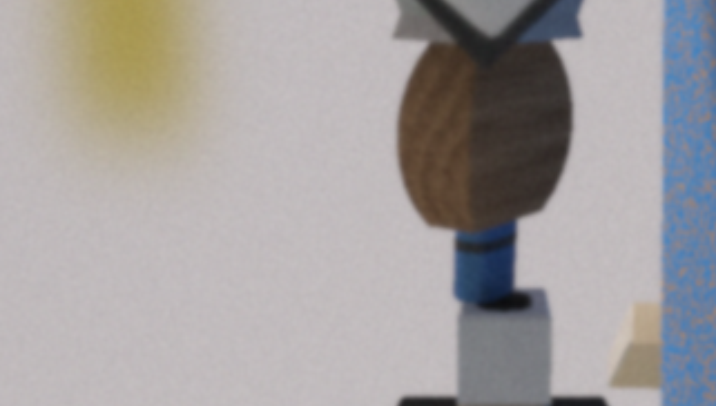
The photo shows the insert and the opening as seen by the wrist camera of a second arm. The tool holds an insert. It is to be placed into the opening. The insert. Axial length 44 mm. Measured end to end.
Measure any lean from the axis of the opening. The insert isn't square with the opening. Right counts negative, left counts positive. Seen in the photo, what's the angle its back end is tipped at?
-2°
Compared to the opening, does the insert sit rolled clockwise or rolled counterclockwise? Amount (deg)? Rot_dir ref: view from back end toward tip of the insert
Clockwise, 30 deg
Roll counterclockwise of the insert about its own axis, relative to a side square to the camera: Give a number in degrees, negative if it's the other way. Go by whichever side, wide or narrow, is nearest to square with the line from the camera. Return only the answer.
-30
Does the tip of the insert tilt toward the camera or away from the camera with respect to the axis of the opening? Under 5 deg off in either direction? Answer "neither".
neither
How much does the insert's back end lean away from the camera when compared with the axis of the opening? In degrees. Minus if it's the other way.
-3
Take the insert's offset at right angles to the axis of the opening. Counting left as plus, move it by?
-2.0 mm
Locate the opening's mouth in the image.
[503, 300]
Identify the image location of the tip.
[484, 293]
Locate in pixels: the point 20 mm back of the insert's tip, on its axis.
[491, 91]
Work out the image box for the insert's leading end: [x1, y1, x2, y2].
[454, 284, 513, 303]
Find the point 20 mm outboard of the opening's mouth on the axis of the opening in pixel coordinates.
[504, 98]
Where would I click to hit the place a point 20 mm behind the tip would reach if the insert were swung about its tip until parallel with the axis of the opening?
[483, 90]
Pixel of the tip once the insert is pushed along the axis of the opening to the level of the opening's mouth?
[484, 300]
